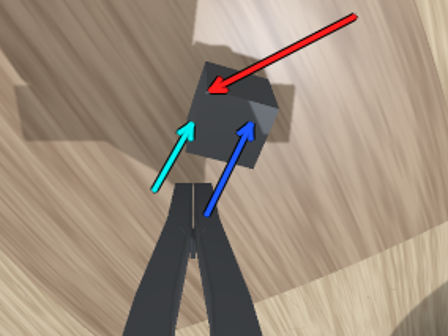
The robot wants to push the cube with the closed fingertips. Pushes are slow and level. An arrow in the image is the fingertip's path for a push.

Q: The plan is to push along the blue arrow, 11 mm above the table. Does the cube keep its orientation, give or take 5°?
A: No.
